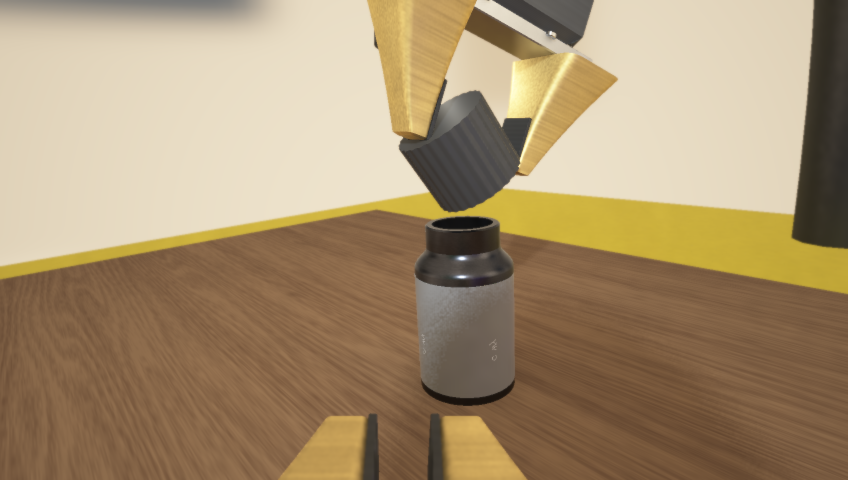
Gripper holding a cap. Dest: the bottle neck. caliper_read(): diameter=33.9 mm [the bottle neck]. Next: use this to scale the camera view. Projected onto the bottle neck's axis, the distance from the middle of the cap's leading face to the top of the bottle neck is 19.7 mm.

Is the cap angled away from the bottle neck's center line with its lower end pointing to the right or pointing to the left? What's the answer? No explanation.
right

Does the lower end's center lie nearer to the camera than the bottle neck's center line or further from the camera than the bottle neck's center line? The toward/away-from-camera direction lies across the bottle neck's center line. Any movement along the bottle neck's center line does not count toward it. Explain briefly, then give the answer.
Lower end at (478, 181), bottle neck at (462, 222)
Gap along the axis ≈ 19.7 mm
Pushed straight on, it lands at (480, 227)
Its miss has a component of 5.3 px nearer to the camera
Scale that way ≈ 0.48 px/mm
Offset = 5.3 / 0.48 = 11.0 mm
=> nearer

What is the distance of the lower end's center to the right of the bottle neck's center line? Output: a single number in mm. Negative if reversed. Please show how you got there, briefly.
Lower end at (478, 181), bottle neck at (462, 222)
Gap along the axis ≈ 19.7 mm
Pushed straight on, it lands at (480, 227)
Its miss has a component of 17.7 px to the right
Scale that way ≈ 2.28 px/mm
Offset = 17.7 / 2.28 = 7.8 mm
=> +7.8

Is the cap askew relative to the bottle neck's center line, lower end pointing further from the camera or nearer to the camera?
further

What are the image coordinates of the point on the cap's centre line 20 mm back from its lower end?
(453, 143)

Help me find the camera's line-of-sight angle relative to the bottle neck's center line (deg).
78

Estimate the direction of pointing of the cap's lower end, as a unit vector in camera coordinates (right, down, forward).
[0.55, 0.71, 0.43]

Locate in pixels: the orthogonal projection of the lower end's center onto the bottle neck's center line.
(460, 179)
